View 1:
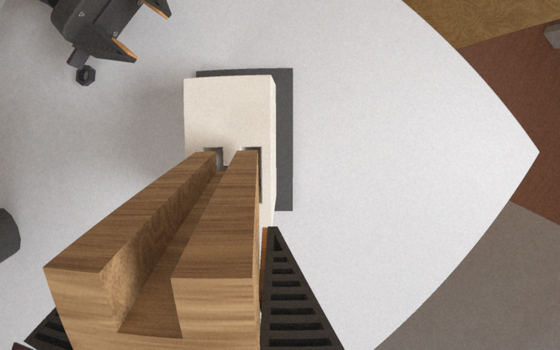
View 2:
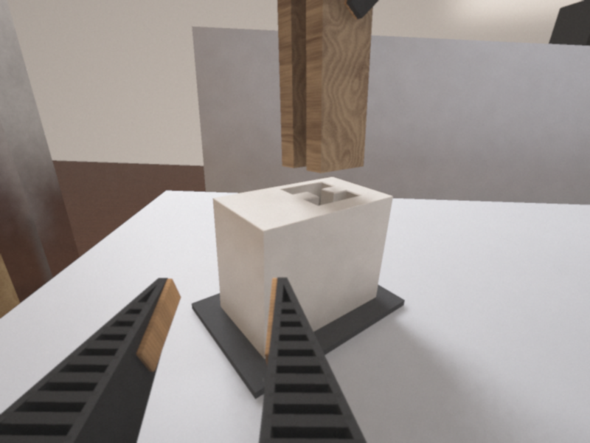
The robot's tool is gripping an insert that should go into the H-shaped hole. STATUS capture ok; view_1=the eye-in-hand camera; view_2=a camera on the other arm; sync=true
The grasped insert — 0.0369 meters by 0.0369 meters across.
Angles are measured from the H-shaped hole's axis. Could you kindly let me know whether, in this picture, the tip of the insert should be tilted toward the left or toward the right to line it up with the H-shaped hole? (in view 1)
The tip should be tilted toward the right.
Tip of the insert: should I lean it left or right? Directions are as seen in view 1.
Right.
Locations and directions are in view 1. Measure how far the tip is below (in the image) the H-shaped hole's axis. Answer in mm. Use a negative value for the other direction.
0.0
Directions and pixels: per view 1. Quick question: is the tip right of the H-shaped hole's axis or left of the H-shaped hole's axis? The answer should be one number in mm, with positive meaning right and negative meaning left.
0.1
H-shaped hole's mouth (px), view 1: (232, 175)
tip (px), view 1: (227, 181)
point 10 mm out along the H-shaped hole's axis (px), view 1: (229, 178)
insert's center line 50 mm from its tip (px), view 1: (216, 207)
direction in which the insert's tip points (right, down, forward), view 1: [-0.06, -0.21, 0.98]
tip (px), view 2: (322, 166)
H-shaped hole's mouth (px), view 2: (320, 192)
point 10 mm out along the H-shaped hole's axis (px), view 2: (321, 177)
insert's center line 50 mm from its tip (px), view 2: (323, 80)
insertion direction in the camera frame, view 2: [-0.04, 0.92, 0.40]
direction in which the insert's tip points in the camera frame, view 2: [0.01, 0.94, 0.33]
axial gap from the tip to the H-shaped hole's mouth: 17.2 mm
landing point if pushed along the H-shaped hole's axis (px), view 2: (320, 192)
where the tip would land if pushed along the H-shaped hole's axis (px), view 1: (232, 175)
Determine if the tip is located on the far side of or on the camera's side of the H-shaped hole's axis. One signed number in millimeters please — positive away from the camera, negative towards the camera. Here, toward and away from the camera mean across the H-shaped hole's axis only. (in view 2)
0.0
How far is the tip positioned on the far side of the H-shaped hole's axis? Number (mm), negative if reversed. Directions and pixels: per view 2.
0.0
